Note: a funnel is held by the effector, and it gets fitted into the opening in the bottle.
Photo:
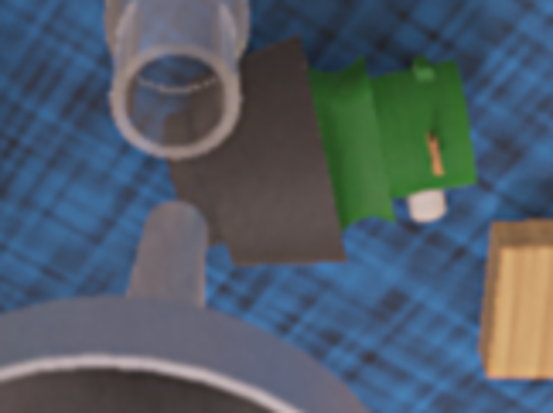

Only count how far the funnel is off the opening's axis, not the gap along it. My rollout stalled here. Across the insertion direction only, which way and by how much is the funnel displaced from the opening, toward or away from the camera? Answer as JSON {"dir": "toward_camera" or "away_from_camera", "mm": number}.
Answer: {"dir": "away_from_camera", "mm": 14.7}

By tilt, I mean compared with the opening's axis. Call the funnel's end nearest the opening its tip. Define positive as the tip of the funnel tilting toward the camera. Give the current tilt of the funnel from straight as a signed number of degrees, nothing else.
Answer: -3.5

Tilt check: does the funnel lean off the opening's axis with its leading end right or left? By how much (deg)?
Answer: 3.6° right

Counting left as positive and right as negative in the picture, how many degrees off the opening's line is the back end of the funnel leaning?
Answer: 3.6°

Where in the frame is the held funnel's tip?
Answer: [175, 228]

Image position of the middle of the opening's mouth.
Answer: [175, 101]

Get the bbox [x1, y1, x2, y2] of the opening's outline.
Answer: [123, 54, 227, 147]

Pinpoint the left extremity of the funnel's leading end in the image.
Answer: [145, 227]

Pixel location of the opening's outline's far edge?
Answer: [174, 147]

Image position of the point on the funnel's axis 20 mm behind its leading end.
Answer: [165, 300]

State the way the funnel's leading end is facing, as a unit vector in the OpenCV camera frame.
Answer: [0.12, -0.47, 0.87]

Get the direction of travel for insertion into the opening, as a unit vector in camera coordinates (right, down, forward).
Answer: [0.06, -0.53, 0.85]

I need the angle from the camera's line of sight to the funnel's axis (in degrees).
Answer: 28.4

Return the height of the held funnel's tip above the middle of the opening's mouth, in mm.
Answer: 11.1

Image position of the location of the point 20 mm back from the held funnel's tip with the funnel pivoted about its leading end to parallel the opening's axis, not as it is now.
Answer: [174, 308]

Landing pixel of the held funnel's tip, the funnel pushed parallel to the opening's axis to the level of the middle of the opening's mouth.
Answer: [176, 189]
